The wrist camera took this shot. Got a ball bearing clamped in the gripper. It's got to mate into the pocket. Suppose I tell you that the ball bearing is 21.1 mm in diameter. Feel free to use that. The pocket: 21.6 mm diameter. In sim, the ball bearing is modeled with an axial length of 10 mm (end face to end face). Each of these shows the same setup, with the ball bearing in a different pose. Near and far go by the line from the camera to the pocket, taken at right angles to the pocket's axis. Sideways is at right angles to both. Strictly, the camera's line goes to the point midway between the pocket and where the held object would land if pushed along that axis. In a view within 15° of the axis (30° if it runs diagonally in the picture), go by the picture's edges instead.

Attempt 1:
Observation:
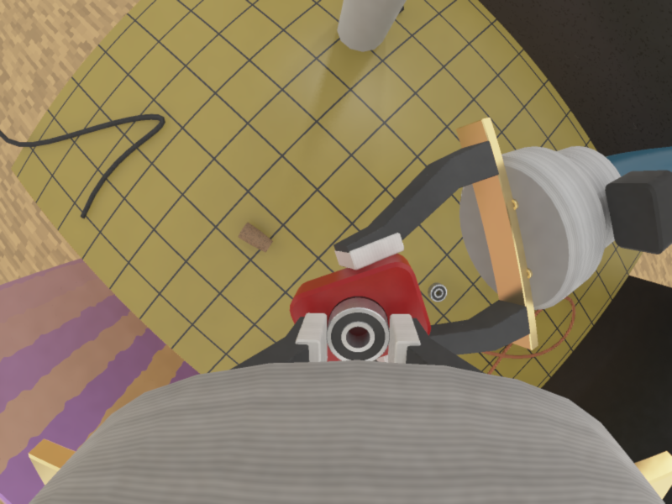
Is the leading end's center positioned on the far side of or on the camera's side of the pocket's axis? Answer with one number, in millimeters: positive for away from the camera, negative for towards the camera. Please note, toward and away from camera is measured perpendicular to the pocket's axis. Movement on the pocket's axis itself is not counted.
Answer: 0.0

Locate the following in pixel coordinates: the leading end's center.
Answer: (358, 325)

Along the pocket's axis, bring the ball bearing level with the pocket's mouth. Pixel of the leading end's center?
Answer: (358, 324)

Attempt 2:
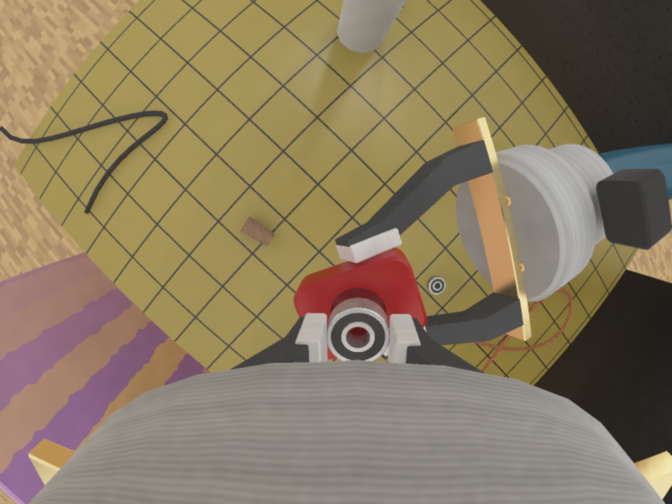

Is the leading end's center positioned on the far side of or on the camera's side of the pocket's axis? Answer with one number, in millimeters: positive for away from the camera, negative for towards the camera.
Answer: 0.1

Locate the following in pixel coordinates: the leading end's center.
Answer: (358, 325)

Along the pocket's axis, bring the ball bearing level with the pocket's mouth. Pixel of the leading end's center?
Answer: (358, 314)

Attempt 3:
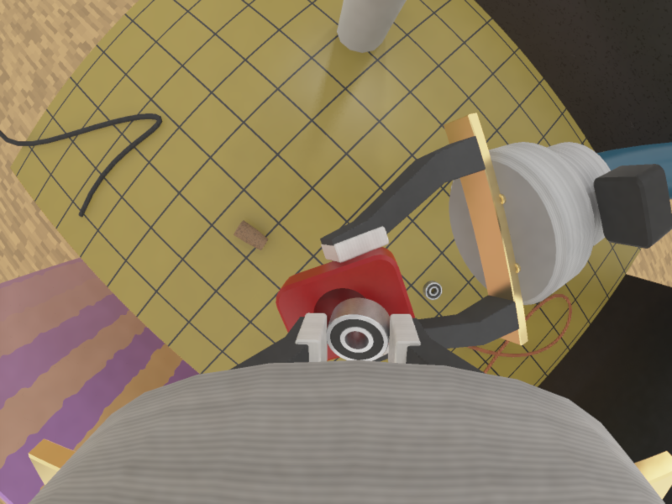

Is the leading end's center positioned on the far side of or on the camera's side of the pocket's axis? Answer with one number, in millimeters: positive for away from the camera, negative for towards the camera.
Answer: 0.2

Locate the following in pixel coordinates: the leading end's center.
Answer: (360, 322)

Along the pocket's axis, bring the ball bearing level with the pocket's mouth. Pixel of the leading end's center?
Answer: (360, 317)

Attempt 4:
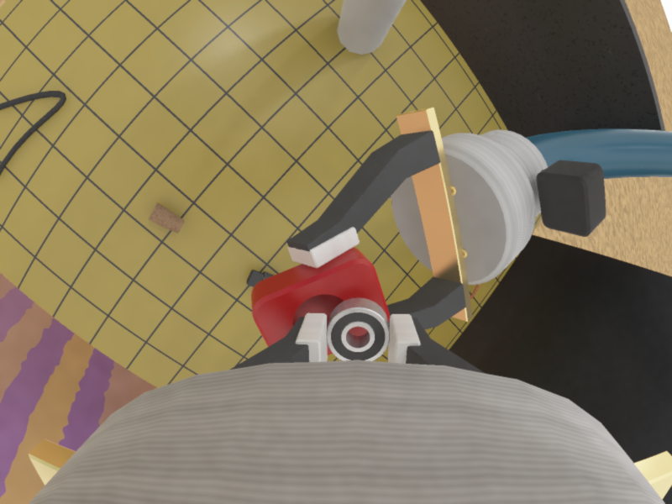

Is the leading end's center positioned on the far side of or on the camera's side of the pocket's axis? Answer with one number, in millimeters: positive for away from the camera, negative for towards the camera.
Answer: 4.7

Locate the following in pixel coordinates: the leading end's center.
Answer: (358, 325)

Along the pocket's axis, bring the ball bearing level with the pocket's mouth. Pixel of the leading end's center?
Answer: (353, 317)

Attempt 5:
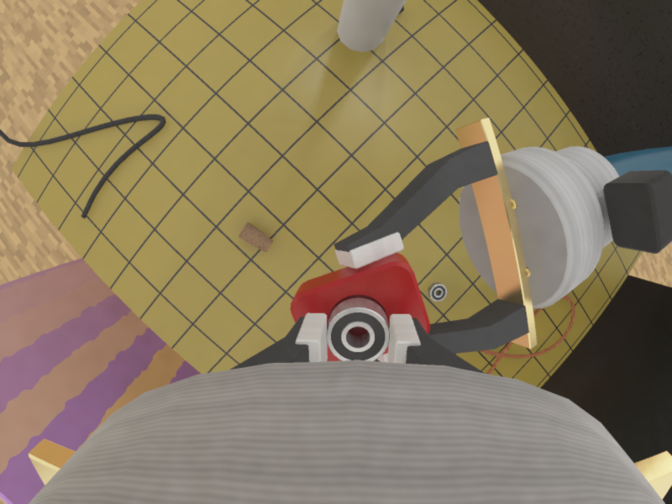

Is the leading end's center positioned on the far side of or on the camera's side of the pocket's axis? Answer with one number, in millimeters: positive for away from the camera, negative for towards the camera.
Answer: 0.0

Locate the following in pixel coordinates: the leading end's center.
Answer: (358, 325)

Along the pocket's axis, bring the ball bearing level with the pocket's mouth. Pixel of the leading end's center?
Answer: (358, 322)

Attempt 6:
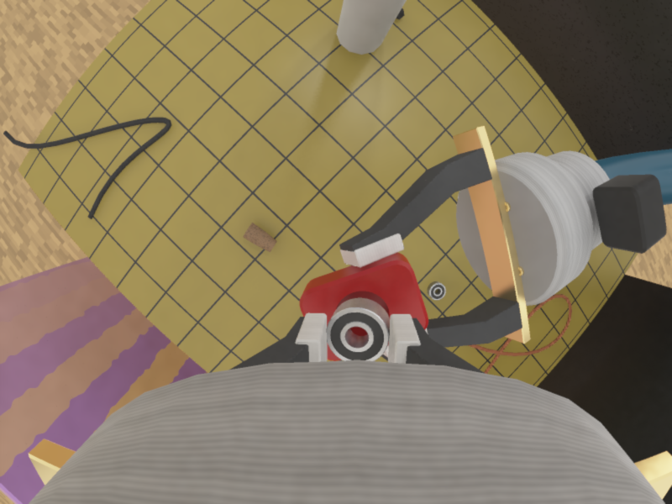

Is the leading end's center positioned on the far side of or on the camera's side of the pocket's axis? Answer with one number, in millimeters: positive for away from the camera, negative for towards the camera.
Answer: -2.3

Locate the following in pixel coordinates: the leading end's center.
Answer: (361, 325)

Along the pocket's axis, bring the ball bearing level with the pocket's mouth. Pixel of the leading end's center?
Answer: (360, 311)

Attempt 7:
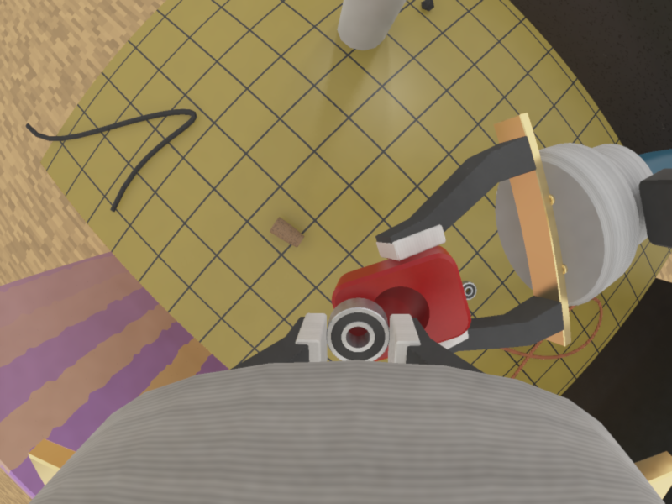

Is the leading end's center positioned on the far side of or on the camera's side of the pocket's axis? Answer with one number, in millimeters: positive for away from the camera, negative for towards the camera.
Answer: 3.5

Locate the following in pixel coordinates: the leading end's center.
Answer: (358, 325)

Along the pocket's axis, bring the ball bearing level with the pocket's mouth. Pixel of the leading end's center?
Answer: (358, 321)

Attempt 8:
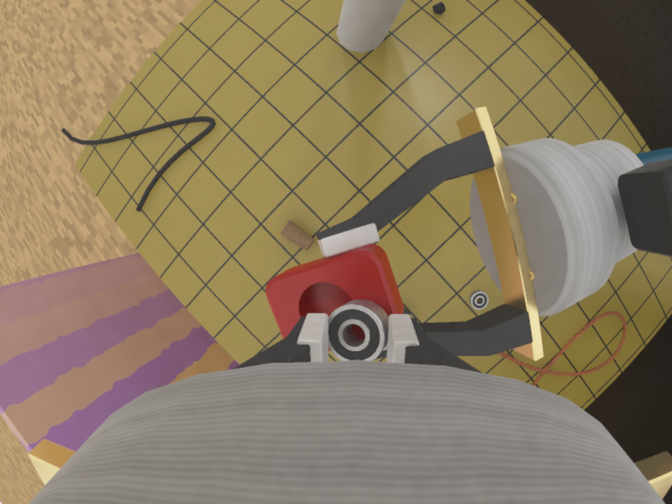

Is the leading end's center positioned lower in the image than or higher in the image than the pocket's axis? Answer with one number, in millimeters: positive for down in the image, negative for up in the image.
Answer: 4.7

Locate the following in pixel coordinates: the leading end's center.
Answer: (362, 328)

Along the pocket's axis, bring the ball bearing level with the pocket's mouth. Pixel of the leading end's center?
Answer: (363, 326)
